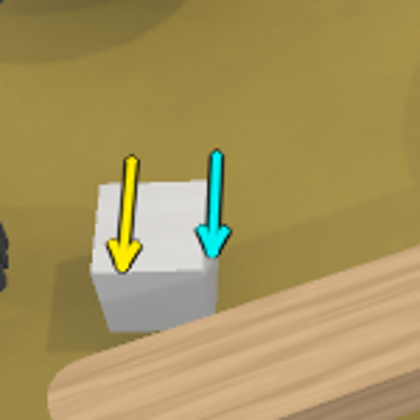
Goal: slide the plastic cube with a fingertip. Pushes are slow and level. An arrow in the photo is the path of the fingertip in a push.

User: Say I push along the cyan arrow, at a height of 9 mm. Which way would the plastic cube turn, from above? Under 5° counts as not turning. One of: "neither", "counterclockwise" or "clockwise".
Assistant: clockwise
